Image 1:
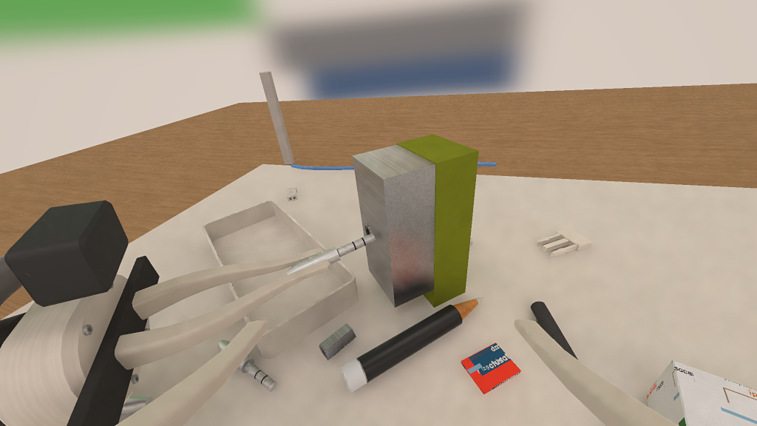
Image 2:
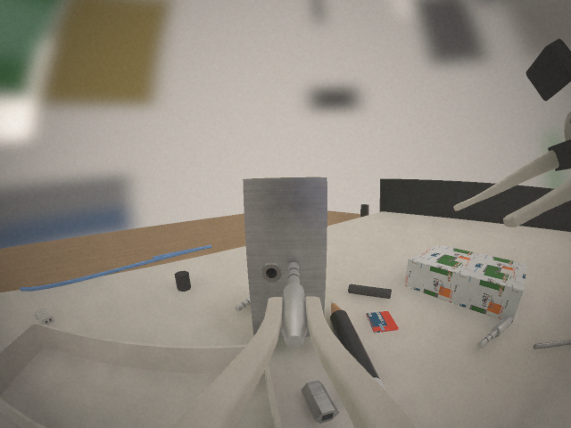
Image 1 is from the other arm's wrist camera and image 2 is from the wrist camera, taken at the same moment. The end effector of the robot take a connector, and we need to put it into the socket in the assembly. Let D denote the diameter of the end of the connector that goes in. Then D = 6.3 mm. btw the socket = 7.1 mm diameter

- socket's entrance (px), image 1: (368, 232)
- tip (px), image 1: (374, 236)
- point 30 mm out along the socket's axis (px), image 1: (332, 245)
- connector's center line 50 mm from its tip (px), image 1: (310, 265)
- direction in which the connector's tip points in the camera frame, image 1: [0.88, -0.38, 0.29]
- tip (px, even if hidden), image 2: (293, 265)
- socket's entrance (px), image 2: (271, 273)
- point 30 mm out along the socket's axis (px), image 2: (266, 295)
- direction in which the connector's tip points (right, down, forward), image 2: [0.02, -0.23, 0.97]
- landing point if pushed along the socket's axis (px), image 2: (293, 265)
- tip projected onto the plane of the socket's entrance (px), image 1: (375, 236)
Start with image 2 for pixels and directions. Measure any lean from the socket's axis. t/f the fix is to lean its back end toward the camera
true
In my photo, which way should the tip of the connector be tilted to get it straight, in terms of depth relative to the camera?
Away from the camera
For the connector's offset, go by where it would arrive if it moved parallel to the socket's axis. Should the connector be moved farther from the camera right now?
Yes
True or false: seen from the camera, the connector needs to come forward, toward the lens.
False
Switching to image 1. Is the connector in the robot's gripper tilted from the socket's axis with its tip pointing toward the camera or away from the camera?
toward
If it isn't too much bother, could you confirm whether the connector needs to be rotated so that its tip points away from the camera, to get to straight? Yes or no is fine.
Yes
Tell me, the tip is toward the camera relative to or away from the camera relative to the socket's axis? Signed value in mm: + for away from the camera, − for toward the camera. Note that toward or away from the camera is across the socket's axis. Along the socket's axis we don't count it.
-14.1
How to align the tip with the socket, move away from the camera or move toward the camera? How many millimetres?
away, 14.1 mm
